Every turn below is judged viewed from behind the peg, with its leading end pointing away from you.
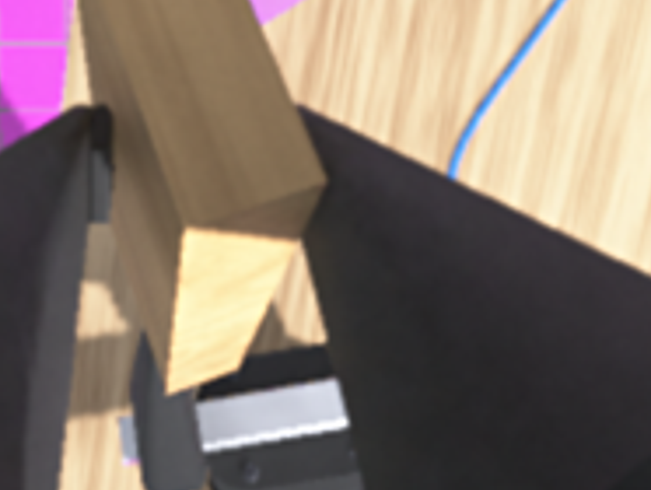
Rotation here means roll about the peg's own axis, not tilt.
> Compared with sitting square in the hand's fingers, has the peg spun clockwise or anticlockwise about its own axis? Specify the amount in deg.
Anticlockwise, 19°
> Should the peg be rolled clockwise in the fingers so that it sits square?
Yes
